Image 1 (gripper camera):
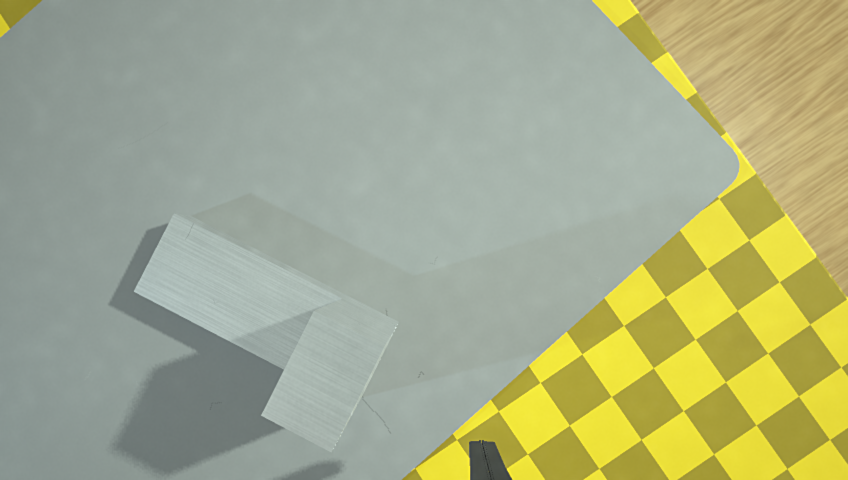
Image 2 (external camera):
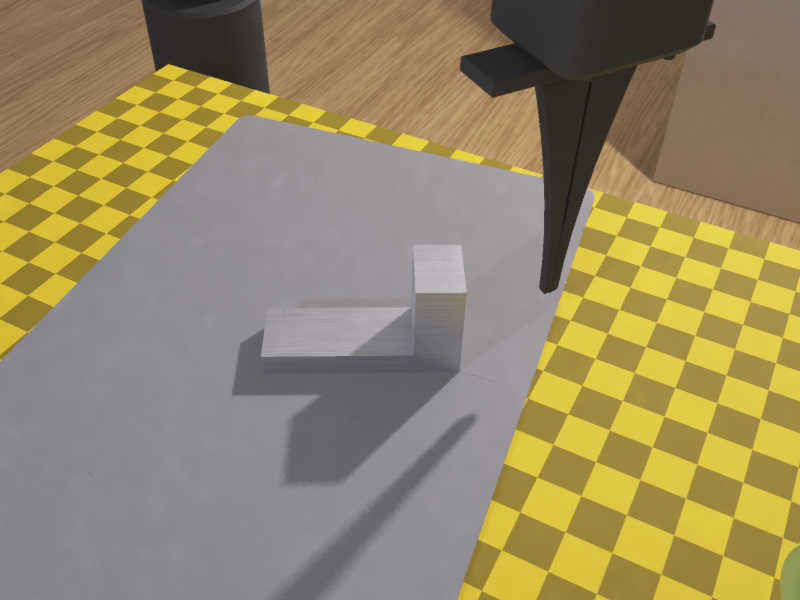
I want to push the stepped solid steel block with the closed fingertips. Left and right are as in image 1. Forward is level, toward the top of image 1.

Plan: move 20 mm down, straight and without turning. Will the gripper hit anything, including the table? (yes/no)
no
